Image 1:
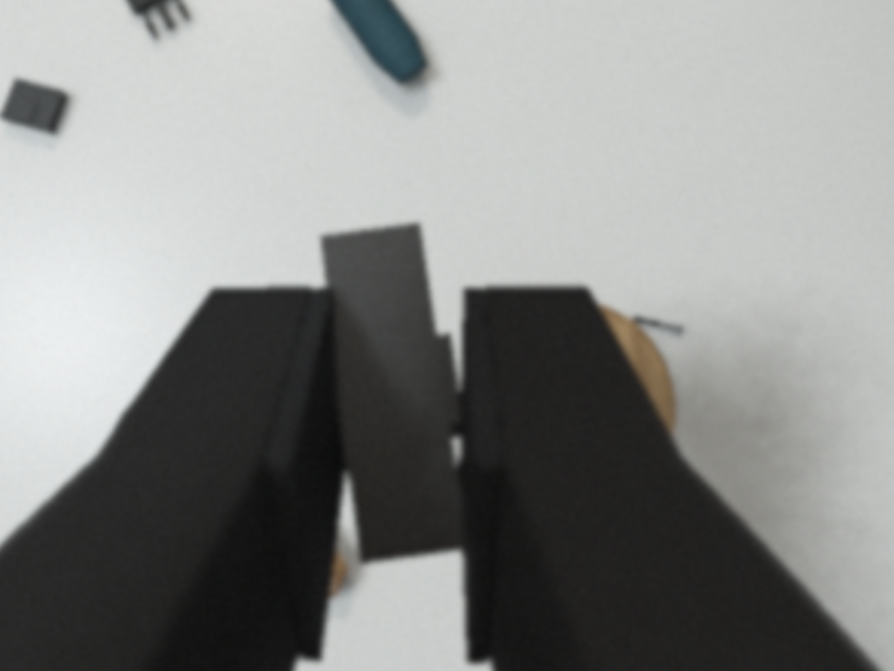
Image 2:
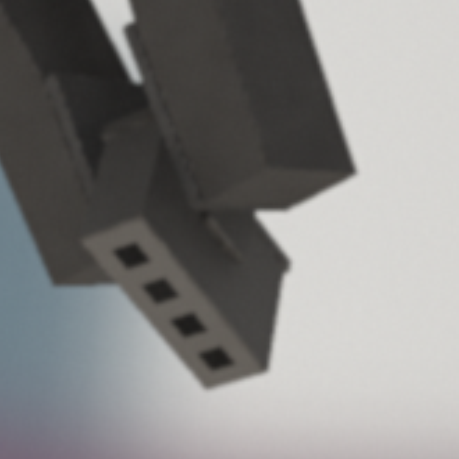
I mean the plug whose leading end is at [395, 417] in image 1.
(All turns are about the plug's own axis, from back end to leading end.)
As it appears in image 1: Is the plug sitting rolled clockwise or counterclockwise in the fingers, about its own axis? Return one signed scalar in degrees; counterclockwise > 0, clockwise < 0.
8
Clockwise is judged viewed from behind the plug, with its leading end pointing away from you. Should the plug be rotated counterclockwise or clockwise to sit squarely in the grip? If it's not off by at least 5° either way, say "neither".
Clockwise
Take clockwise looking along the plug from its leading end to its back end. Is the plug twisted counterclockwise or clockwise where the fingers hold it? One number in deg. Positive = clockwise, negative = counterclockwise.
8
